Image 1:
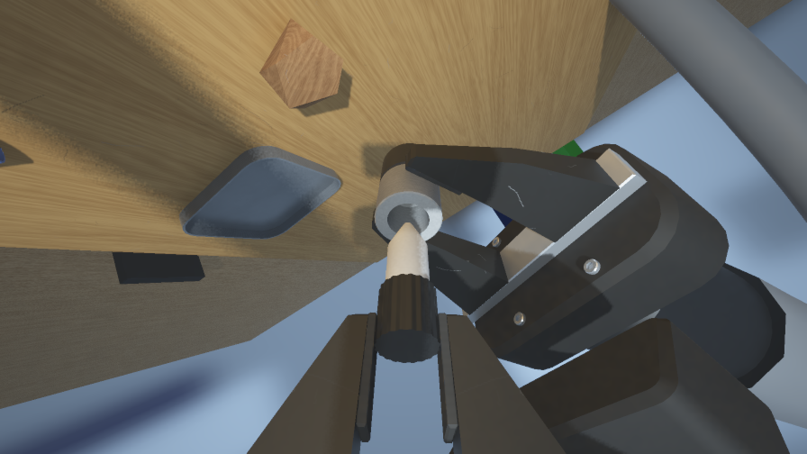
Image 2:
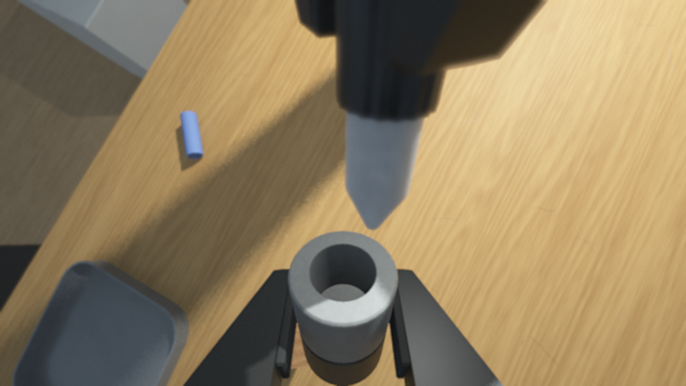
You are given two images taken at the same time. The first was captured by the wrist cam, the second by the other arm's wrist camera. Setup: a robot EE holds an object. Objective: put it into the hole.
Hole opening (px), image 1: (408, 220)
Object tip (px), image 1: (407, 225)
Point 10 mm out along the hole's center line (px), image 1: (407, 242)
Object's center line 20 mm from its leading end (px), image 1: (407, 281)
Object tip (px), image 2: (372, 224)
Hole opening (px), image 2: (343, 270)
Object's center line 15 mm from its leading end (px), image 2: (380, 155)
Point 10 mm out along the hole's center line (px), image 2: (343, 236)
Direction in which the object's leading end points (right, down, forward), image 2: [-0.01, 0.77, 0.64]
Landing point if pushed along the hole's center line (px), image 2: (369, 257)
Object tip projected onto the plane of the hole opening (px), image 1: (408, 204)
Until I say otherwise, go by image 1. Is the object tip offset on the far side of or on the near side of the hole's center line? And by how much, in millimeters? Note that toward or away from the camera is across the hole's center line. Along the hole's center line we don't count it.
6.1 mm to the near side
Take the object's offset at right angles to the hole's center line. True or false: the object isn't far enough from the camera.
True
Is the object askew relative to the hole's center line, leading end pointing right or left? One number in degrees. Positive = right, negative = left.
-1
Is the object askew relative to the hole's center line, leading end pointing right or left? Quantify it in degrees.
1° left
